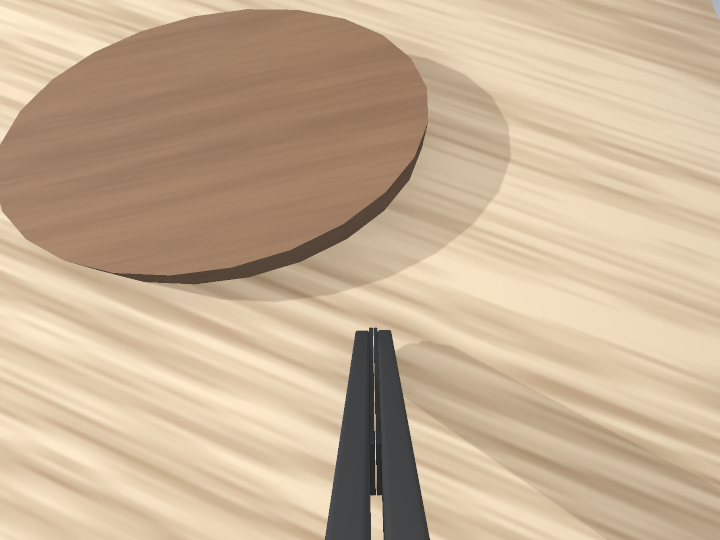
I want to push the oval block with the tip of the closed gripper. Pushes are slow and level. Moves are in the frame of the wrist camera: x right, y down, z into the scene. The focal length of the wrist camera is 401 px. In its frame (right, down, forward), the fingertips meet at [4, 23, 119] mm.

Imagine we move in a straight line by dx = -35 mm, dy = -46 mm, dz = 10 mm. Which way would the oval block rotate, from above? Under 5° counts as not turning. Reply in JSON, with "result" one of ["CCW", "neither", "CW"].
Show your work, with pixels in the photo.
The push goes from [373, 348] to [262, 198].
In the photo, it goes mostly up.
The center of mass is at [221, 146]. Projected to the push's height, it's at [224, 150].
The push's line passes through the center of mass.
Pushing up, through the center of mass, slides it with almost no turn.
Answer: {"result": "neither"}
